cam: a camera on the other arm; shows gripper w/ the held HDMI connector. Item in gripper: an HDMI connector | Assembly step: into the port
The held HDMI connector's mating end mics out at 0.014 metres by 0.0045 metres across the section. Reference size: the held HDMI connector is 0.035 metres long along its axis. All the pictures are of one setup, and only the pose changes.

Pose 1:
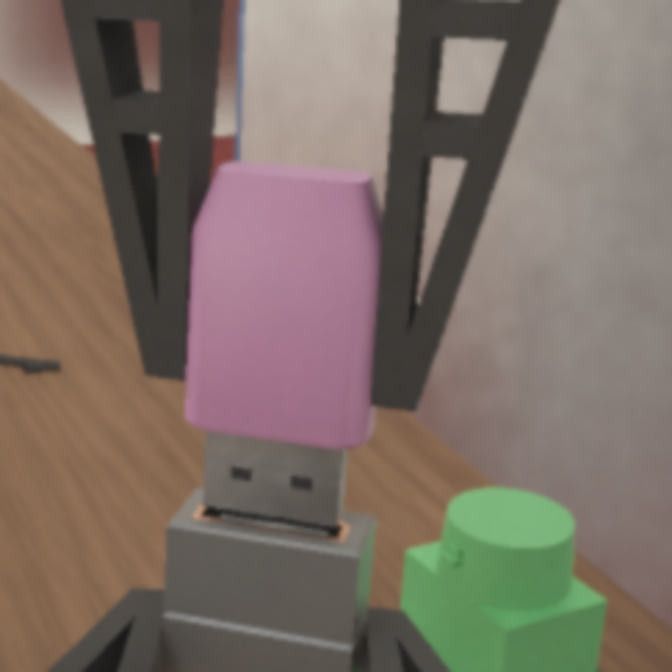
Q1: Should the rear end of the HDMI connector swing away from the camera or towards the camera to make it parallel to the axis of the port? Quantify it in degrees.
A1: 0.0 degrees

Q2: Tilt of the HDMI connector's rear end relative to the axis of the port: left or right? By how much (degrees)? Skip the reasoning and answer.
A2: 0.0 degrees

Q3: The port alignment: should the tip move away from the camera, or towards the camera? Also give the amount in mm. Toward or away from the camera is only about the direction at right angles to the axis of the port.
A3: 0.0 mm

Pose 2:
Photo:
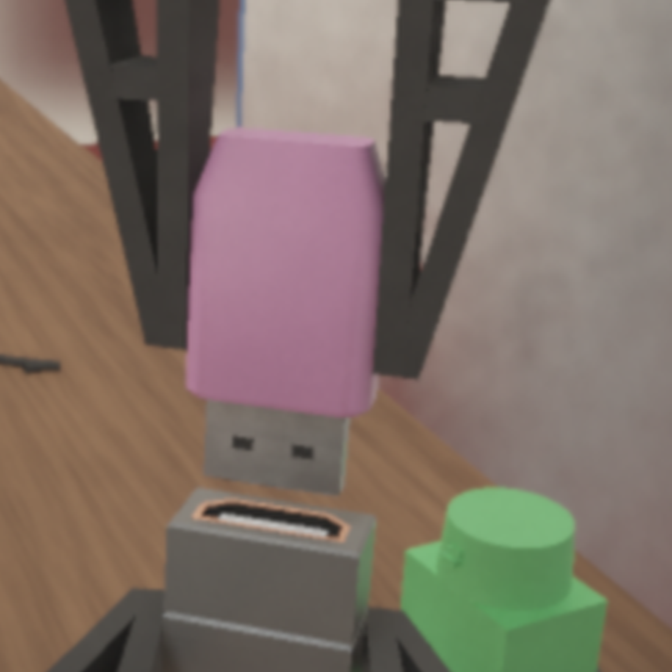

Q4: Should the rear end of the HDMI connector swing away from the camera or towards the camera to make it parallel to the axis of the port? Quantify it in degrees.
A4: 0.1 degrees away

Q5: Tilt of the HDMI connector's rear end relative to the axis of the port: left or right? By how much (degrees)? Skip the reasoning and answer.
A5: 0.0 degrees

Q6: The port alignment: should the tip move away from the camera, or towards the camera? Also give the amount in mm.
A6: 0.1 mm away

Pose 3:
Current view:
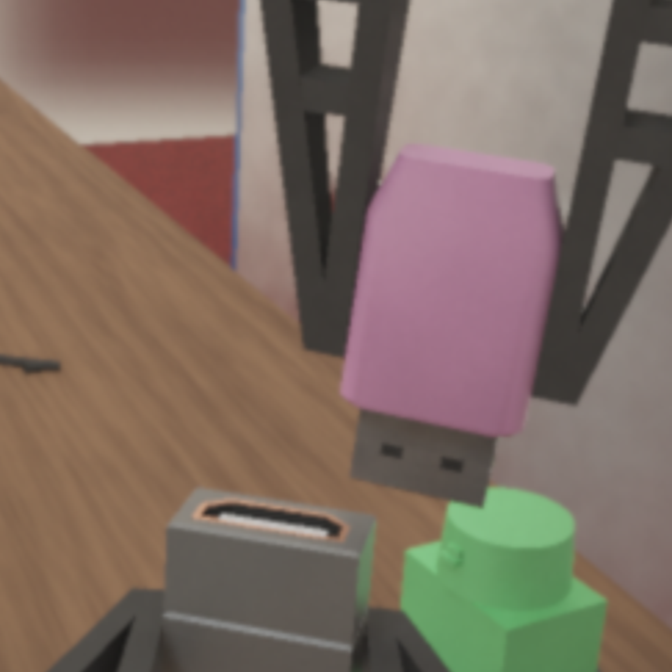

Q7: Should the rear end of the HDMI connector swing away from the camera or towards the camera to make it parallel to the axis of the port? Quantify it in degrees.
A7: 4.7 degrees away

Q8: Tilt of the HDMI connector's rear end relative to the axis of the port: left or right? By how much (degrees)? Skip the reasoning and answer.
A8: 3.7 degrees right

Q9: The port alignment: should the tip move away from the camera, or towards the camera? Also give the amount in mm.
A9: 5.4 mm towards

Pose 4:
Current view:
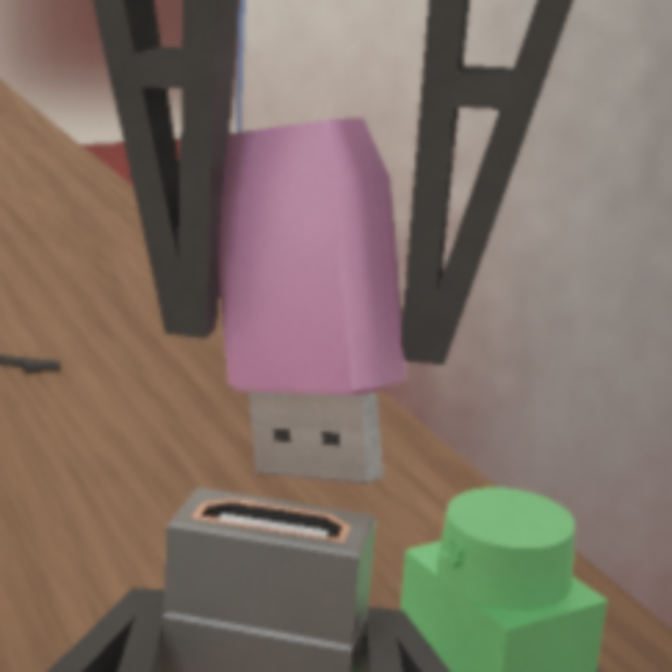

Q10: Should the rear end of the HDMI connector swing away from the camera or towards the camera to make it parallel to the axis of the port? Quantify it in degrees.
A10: 9.7 degrees towards

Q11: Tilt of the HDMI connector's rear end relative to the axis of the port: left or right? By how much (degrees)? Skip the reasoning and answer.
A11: 8.9 degrees left

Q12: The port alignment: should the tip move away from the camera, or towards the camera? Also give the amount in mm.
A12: 0.7 mm away

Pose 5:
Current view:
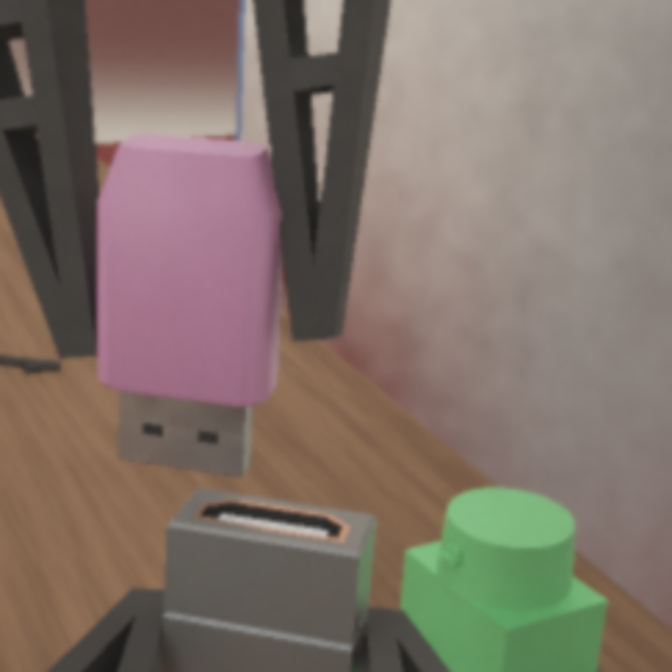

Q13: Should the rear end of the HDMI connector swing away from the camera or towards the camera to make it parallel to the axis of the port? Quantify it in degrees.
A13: 3.9 degrees away

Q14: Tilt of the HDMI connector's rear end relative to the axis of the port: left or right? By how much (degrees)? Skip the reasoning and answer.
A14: 0.8 degrees left

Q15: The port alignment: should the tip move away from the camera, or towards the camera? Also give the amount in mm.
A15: 8.7 mm towards

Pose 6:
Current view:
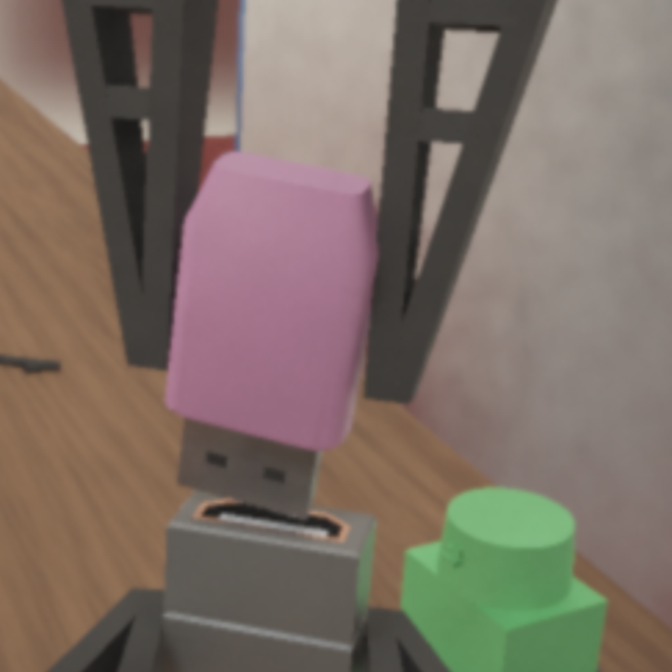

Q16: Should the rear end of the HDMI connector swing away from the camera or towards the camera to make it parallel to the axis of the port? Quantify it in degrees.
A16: 7.5 degrees away

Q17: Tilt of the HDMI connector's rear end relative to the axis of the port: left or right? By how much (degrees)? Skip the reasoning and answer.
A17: 4.3 degrees right

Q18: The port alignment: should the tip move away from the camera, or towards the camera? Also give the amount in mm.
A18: 1.9 mm towards

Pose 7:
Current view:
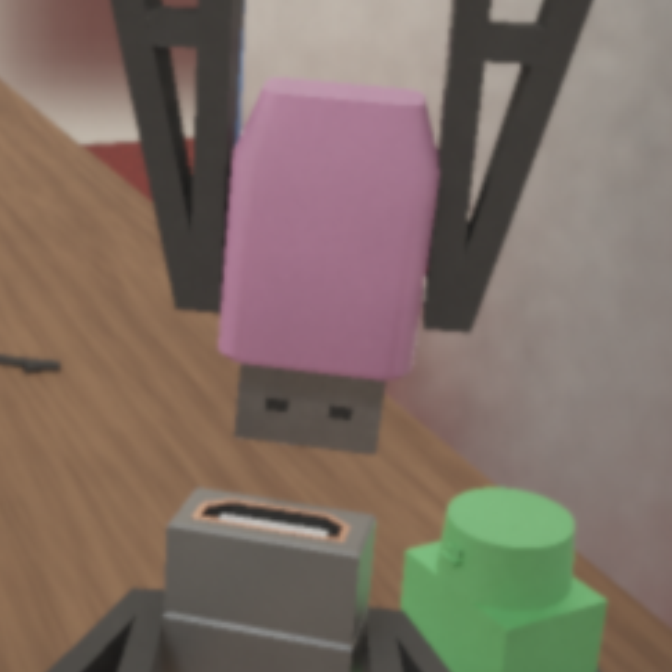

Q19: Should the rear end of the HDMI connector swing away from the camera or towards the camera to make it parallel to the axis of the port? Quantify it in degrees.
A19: 6.9 degrees away

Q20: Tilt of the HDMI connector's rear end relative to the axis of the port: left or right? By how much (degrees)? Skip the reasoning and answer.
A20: 1.9 degrees right

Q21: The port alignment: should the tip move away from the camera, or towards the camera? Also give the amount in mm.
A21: 1.5 mm away

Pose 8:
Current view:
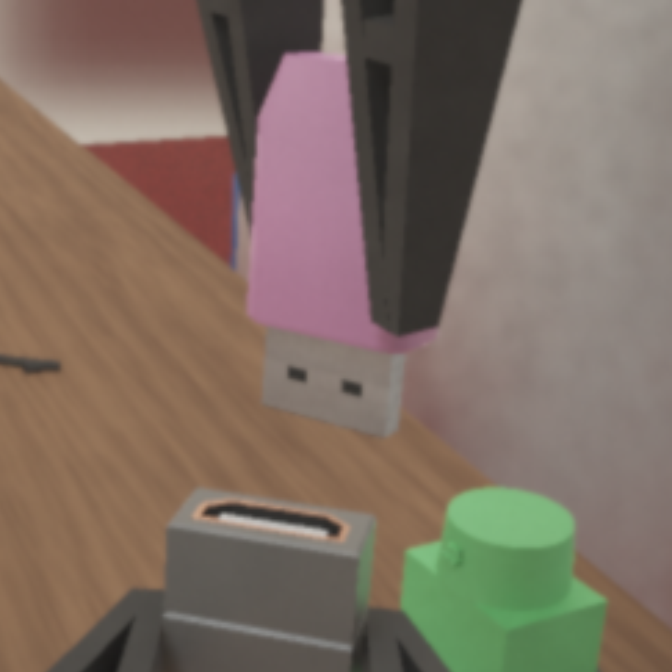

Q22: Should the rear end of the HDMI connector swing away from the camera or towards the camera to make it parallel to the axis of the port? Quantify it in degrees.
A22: 0.6 degrees towards

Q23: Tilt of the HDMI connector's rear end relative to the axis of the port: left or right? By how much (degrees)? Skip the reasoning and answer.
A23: 0.3 degrees right

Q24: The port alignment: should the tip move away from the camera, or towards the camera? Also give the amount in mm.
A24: 0.8 mm away
